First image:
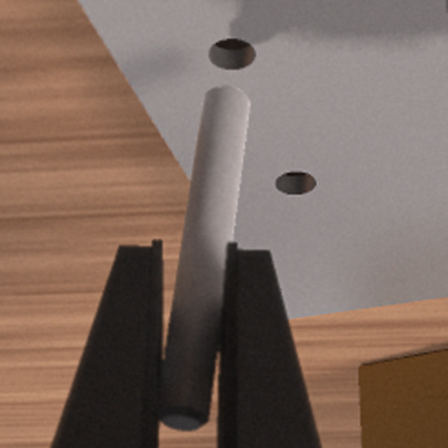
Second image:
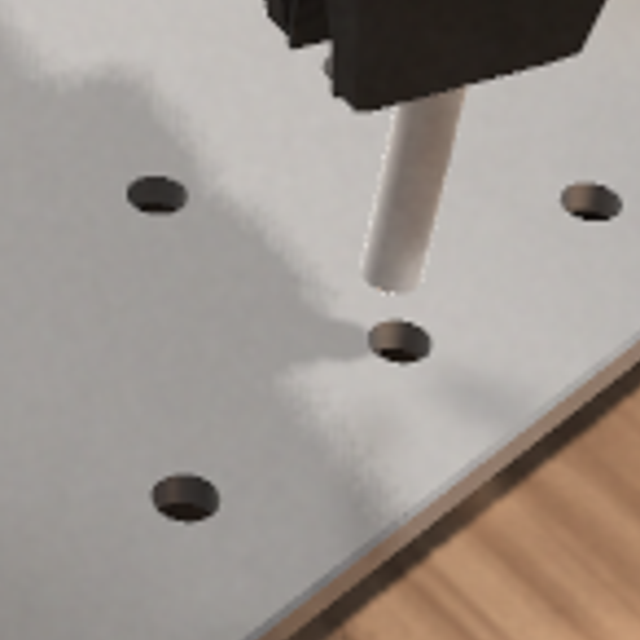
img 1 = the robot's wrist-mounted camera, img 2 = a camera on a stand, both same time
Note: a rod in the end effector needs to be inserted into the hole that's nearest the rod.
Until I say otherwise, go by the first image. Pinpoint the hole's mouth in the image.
[232, 54]
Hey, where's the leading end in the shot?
[227, 96]
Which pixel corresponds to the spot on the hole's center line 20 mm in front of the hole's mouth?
[228, 237]
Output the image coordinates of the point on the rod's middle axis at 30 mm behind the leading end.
[183, 408]
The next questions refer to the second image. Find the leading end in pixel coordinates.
[389, 278]
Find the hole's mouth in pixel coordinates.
[399, 341]
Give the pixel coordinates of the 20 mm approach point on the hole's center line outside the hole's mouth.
[429, 101]
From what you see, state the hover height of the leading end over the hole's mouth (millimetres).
6.3 mm
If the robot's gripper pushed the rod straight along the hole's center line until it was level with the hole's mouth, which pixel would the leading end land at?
[381, 351]
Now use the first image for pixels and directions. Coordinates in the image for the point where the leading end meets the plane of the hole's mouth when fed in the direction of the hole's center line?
[228, 42]
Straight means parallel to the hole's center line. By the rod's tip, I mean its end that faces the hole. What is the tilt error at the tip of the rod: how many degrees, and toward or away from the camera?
2° toward the camera
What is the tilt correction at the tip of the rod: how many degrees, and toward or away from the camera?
2° away from the camera
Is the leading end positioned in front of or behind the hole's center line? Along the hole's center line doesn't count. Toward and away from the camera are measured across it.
In front
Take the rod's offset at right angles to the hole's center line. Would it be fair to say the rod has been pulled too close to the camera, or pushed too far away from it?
pulled
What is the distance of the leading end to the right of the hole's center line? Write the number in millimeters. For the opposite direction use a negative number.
-0.3
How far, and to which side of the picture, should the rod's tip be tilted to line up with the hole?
6° to the left
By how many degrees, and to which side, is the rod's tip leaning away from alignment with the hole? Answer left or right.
6 degrees, right
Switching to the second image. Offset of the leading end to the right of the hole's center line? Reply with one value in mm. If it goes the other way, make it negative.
-1.2
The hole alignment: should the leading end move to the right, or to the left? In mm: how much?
Right, 1.2 mm
